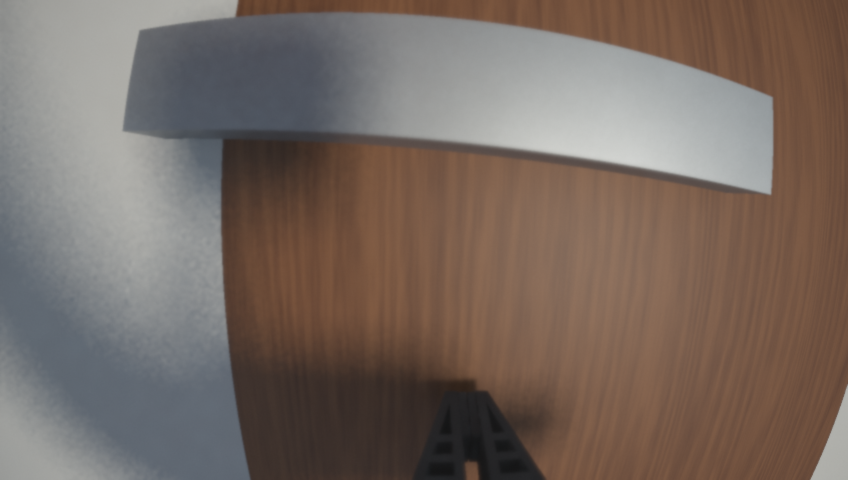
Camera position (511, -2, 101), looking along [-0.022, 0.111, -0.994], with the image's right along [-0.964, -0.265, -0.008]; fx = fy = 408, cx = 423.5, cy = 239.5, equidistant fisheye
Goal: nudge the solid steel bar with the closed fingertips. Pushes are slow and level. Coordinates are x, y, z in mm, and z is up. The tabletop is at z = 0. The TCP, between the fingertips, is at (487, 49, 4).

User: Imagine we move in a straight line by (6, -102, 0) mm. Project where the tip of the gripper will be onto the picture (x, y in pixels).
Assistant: (551, 20)

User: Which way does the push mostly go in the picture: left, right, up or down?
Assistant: up

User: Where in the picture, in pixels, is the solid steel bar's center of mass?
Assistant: (466, 90)

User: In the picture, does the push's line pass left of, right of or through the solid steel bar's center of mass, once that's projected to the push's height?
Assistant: Right of it

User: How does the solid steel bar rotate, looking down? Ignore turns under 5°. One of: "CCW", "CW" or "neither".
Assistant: CCW

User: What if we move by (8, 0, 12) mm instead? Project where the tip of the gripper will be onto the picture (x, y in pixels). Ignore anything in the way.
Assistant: (436, 421)

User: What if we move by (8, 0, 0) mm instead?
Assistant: (437, 398)

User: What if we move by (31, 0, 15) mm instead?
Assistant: (340, 405)
